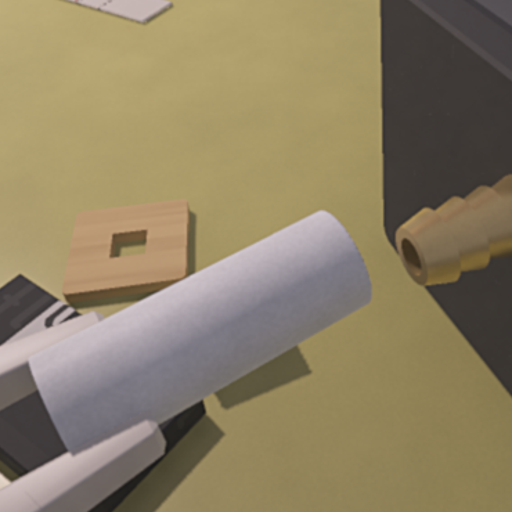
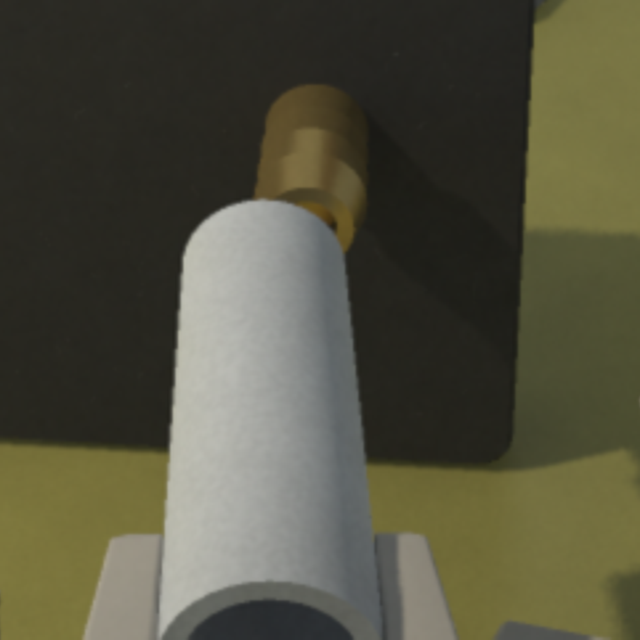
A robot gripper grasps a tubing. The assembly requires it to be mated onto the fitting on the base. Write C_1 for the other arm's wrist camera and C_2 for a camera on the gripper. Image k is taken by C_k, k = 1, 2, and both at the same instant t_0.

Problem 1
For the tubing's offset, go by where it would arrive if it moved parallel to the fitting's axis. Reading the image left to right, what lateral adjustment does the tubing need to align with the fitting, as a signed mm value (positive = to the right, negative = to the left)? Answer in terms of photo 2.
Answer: +4.9 mm
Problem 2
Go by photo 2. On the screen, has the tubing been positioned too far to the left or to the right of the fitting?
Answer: It has been positioned too far to the left.
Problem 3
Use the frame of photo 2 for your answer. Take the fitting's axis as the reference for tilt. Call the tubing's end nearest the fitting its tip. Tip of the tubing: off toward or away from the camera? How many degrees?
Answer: Toward, 3°
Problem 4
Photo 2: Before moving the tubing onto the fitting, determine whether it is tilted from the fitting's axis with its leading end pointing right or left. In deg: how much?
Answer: 5° left
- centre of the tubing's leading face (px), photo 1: (344, 257)
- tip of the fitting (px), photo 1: (411, 256)
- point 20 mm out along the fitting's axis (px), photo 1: (315, 297)
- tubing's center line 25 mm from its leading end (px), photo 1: (222, 322)
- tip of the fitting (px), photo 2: (308, 227)
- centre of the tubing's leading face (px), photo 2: (263, 267)
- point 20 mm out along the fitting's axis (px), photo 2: (299, 322)
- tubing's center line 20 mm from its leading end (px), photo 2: (265, 383)
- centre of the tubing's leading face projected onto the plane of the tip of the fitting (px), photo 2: (270, 214)
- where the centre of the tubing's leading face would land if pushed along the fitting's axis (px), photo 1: (398, 234)
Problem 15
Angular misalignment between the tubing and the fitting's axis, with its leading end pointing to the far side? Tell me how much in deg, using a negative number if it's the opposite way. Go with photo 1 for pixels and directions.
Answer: 1
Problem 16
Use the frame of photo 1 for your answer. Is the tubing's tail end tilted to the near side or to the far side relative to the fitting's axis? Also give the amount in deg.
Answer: 1° to the near side
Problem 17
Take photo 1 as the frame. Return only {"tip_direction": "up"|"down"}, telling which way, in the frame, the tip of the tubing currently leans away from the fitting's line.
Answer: {"tip_direction": "up"}
